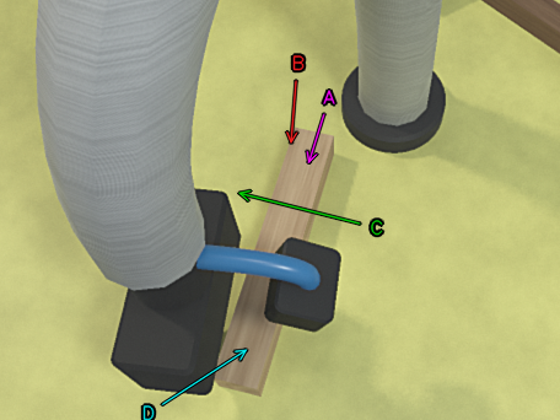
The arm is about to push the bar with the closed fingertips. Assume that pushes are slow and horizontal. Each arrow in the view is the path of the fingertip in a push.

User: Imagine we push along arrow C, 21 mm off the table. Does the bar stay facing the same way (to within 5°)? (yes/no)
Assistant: no
